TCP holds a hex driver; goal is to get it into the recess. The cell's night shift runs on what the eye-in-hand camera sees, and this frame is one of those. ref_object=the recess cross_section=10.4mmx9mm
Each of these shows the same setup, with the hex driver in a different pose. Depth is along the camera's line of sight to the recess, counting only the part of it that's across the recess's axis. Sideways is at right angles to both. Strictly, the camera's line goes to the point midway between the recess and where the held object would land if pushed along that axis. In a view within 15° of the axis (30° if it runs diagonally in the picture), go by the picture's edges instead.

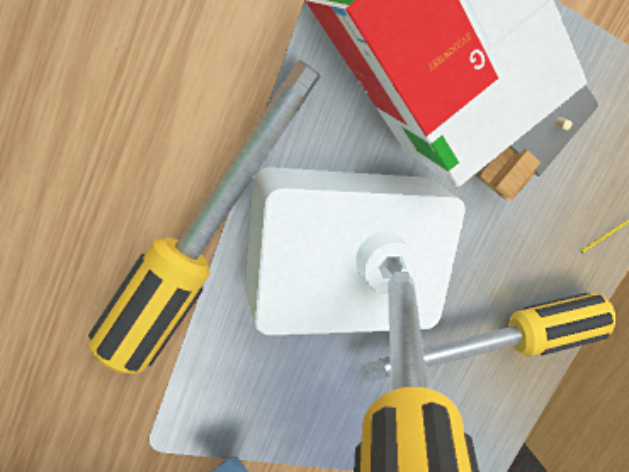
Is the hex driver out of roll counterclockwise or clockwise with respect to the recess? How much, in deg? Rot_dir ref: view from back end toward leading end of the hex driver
8° counterclockwise
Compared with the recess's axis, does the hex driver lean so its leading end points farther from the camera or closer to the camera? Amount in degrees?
15° farther
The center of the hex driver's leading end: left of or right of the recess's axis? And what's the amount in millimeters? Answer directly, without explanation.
0 mm
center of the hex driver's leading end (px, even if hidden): (401, 282)

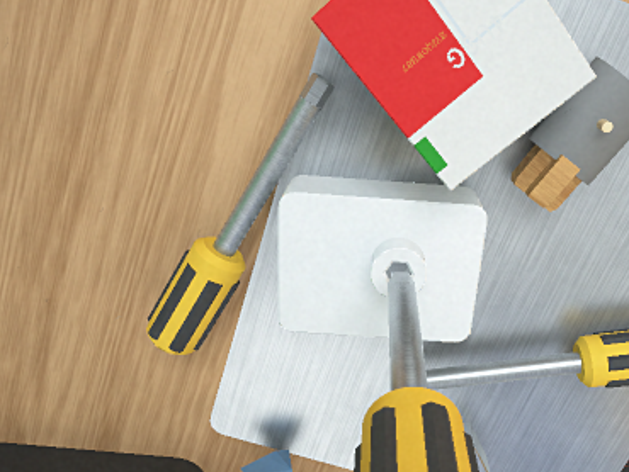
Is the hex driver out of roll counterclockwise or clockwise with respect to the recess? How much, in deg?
4° counterclockwise
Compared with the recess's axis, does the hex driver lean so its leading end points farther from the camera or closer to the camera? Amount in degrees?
0°
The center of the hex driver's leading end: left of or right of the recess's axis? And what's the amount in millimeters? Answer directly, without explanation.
1 mm right
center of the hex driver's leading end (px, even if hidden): (401, 282)

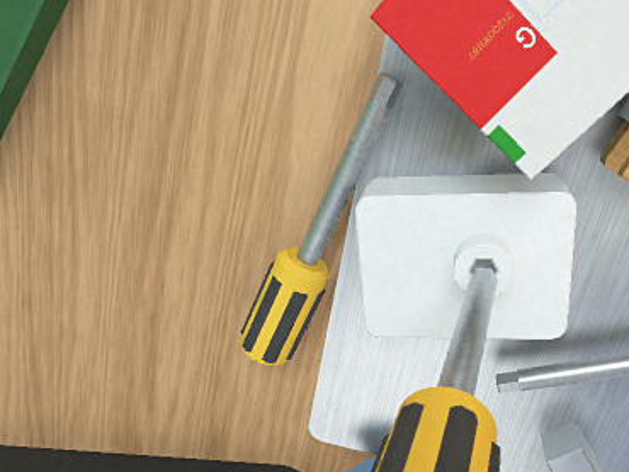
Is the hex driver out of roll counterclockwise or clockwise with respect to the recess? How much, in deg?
5° clockwise
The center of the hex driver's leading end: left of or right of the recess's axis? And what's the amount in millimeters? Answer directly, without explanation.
0 mm
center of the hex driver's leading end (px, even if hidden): (484, 278)

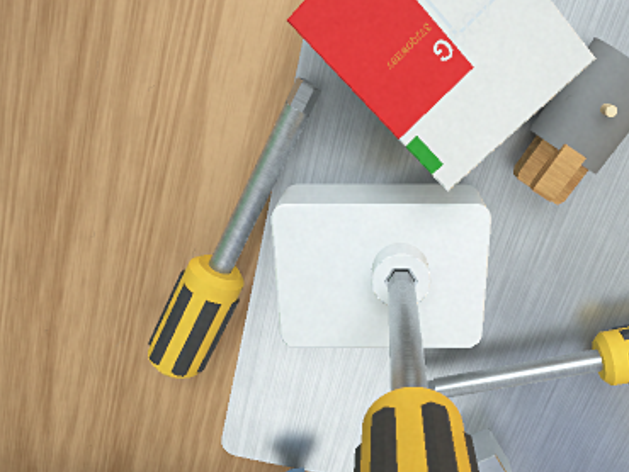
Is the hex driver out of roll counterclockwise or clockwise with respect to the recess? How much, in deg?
0°
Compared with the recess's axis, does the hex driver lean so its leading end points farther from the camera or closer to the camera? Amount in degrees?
0°
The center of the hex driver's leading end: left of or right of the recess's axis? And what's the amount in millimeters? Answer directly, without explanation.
0 mm
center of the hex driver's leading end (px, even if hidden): (401, 282)

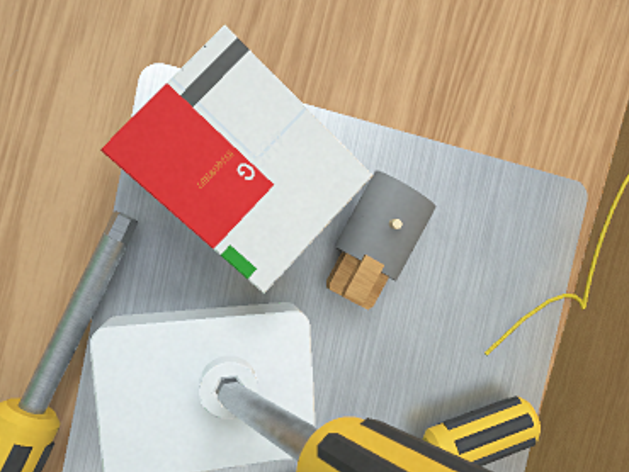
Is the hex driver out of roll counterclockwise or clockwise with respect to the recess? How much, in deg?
0°
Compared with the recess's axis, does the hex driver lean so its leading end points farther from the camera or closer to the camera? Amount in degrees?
2° farther
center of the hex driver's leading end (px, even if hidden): (230, 394)

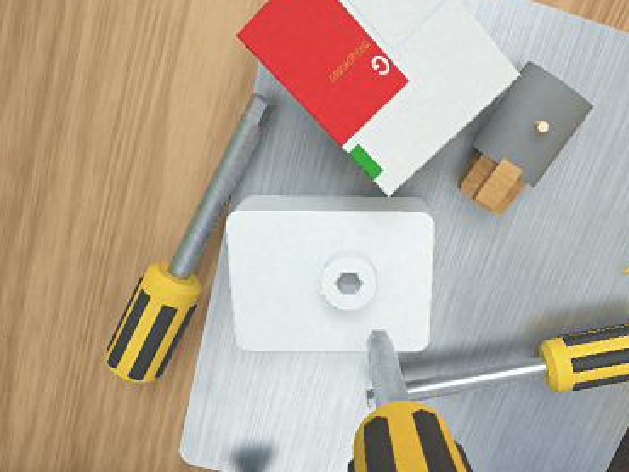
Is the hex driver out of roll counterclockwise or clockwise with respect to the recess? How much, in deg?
1° counterclockwise
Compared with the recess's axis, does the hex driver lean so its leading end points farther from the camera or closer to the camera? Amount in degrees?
9° farther
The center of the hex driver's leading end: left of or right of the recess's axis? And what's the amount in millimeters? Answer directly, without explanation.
12 mm right
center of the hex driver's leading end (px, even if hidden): (378, 340)

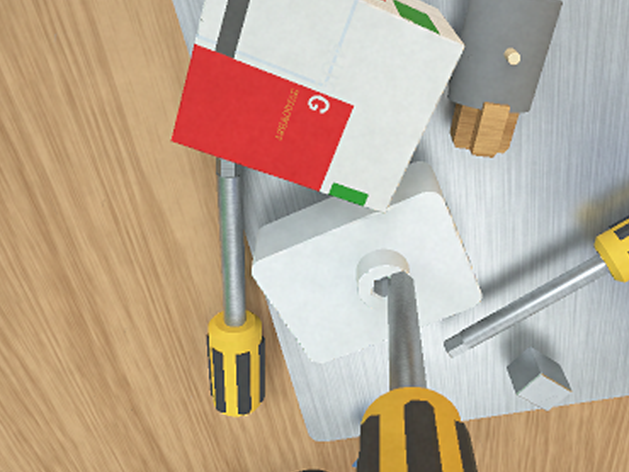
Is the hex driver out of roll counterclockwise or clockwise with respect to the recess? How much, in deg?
6° clockwise
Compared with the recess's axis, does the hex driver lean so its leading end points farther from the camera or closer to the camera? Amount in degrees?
12° farther
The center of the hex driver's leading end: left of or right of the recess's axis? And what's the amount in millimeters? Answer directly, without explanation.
6 mm right
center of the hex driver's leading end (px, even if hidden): (400, 282)

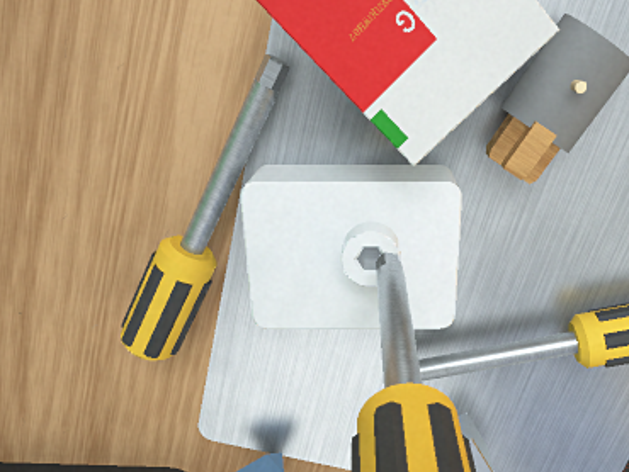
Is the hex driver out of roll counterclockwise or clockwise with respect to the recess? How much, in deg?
11° clockwise
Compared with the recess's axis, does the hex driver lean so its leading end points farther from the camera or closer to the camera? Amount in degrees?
4° closer
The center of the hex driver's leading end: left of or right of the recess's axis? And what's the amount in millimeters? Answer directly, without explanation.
7 mm right
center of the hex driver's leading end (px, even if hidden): (388, 263)
